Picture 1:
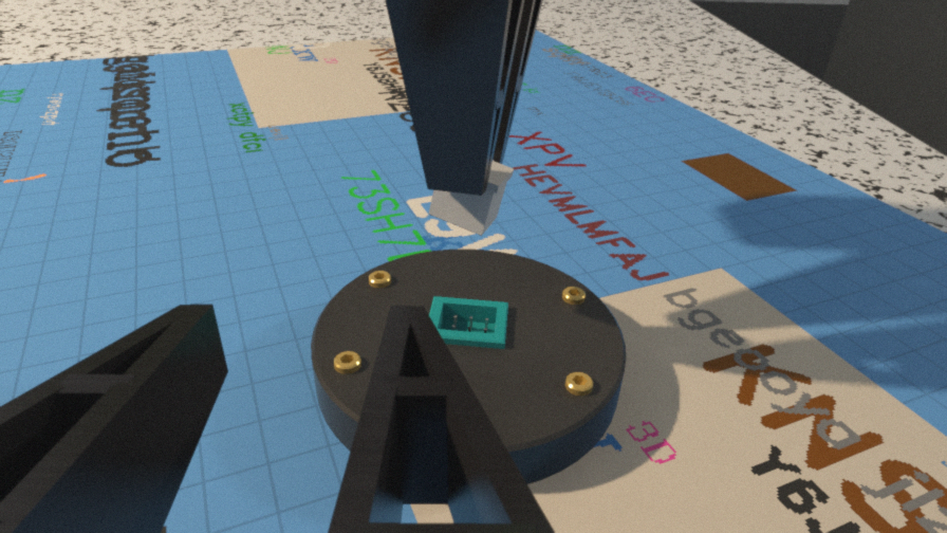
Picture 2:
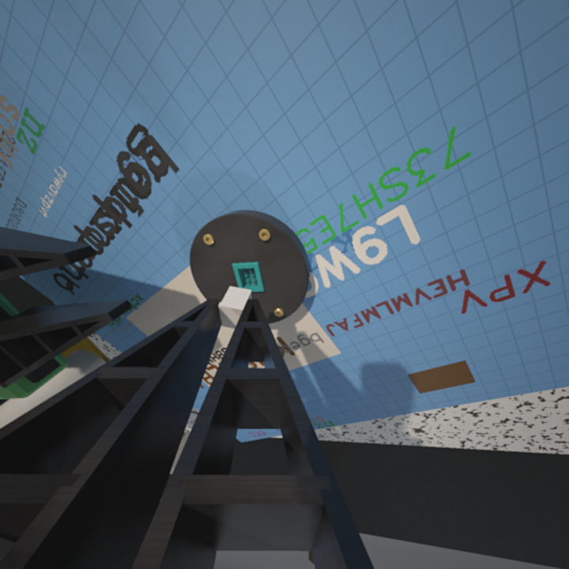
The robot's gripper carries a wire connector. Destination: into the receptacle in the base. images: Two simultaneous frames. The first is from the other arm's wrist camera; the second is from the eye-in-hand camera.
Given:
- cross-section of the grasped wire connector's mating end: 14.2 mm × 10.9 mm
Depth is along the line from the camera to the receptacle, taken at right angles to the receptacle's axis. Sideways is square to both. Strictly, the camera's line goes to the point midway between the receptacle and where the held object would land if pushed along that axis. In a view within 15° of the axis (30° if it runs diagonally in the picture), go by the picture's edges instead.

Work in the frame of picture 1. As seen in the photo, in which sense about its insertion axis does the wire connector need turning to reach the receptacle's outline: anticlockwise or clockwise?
anticlockwise

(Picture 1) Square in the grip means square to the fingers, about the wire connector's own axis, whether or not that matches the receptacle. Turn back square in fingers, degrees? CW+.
-6.4°

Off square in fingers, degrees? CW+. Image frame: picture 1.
+6.4°

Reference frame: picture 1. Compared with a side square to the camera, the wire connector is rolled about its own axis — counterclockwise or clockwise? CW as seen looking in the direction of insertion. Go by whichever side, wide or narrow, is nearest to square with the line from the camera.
Clockwise

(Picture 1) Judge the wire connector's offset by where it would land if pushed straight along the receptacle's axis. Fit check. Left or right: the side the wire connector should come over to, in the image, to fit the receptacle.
Right

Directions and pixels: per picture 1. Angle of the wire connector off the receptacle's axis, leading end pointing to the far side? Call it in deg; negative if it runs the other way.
+1.0

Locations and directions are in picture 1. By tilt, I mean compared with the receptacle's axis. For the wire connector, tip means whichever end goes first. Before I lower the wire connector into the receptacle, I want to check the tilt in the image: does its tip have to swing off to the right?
Yes

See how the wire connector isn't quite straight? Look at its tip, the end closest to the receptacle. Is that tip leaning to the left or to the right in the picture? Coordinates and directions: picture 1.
Left

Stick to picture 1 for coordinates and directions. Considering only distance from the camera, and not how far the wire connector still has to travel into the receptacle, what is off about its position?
It is too far from the camera

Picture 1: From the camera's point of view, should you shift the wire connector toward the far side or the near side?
The near side

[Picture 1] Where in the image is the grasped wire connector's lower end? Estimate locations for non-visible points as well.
[463, 216]

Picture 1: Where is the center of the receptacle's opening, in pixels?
[467, 317]

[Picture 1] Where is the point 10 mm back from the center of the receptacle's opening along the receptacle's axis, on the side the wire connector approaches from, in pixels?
[469, 286]

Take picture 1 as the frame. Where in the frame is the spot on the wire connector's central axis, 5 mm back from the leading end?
[467, 199]

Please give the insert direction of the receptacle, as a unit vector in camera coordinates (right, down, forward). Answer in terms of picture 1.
[-0.03, 0.84, 0.55]

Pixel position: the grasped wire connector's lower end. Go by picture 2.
[241, 297]

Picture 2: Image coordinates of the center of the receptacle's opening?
[248, 278]

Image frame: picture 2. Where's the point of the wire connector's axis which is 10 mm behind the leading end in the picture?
[235, 311]

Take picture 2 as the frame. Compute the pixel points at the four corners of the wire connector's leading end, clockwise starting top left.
[230, 285], [251, 289], [251, 308], [232, 304]

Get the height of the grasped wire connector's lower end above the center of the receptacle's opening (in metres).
0.0265 m

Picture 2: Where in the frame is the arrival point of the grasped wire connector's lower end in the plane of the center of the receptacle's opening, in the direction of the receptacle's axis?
[256, 274]

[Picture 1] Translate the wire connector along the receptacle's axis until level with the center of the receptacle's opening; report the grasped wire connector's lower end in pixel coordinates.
[460, 302]
